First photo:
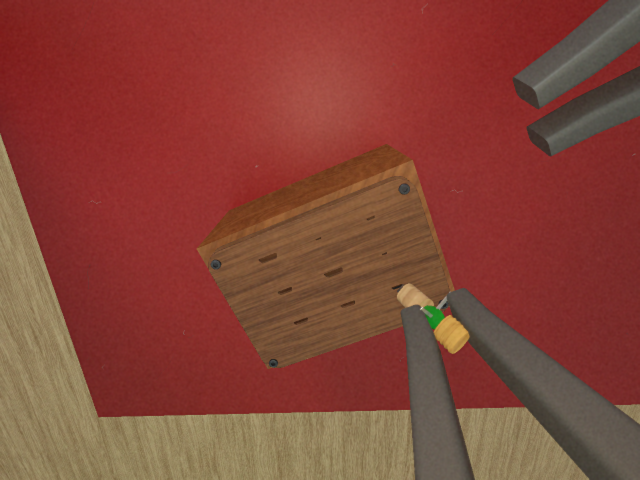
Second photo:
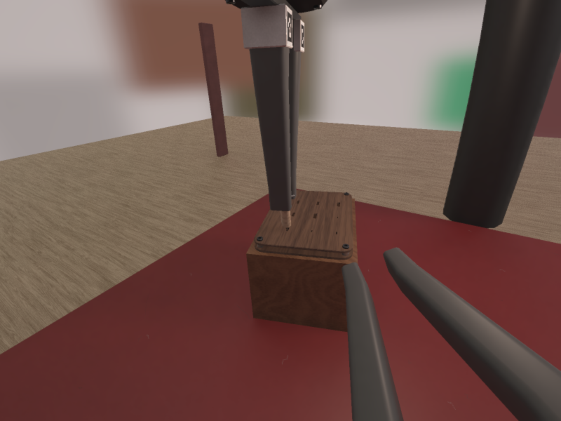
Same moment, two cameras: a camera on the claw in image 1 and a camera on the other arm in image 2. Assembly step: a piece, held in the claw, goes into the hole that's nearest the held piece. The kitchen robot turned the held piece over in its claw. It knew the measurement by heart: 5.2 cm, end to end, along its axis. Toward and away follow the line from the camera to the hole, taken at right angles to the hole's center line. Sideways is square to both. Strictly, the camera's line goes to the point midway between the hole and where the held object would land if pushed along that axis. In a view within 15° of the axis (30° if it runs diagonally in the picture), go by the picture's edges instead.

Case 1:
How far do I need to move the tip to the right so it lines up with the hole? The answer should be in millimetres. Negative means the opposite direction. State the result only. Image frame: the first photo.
-1
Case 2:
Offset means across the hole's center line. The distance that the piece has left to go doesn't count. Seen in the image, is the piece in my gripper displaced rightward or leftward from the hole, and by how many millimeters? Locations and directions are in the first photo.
Rightward, 1 mm
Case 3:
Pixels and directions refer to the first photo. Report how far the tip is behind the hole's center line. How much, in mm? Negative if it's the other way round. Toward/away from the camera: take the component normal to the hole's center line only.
1
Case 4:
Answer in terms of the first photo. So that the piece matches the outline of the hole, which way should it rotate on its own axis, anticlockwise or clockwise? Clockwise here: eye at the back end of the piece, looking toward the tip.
Clockwise
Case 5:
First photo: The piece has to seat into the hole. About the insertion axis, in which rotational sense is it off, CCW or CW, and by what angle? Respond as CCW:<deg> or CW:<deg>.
CCW:27
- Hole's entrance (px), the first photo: (397, 286)
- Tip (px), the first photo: (400, 288)
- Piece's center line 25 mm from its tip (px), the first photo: (424, 310)
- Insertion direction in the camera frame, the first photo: [0.00, -0.36, 0.93]
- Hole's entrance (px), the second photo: (287, 229)
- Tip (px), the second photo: (286, 228)
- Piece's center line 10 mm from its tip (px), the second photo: (285, 219)
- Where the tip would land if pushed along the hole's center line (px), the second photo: (286, 229)
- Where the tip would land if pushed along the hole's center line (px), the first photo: (399, 286)
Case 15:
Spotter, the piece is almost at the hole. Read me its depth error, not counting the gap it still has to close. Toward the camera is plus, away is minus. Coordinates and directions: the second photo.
+1 mm
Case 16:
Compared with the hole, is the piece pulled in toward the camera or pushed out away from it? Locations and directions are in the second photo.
Pulled in
